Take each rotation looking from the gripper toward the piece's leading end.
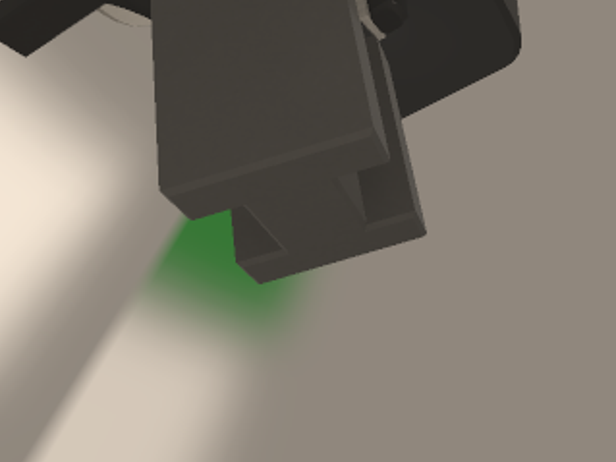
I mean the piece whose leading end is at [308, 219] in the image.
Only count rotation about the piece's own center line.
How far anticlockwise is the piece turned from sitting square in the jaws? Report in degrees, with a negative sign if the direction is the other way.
16.0
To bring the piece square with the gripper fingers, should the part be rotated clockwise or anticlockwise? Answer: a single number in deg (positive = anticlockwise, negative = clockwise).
-16.0
